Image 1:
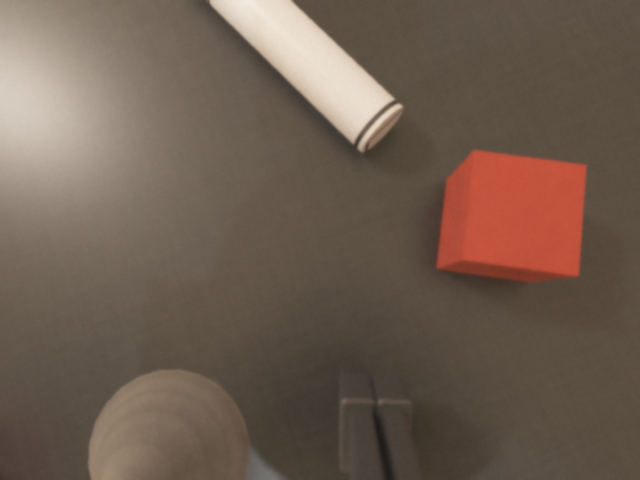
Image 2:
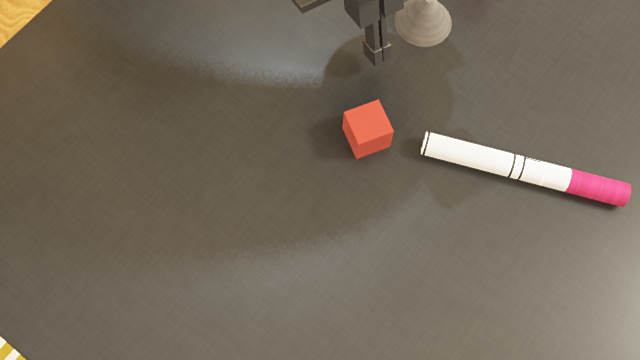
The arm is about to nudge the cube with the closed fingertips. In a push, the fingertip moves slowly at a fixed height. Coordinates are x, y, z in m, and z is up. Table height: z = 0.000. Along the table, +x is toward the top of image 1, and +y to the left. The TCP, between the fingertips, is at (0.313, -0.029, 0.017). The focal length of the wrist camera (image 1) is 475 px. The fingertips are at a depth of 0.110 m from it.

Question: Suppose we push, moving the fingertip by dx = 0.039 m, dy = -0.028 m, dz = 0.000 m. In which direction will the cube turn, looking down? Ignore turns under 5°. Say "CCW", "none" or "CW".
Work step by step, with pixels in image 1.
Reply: The push goes from (369, 405) to (482, 240).
In image 1, it goes mostly up.
The center of mass is at (504, 222). Projected to the push's height, it's at (511, 218).
The push's line passes left of the center of mass.
Pushing up, left of the center of mass, turns it clockwise.
Answer: CW
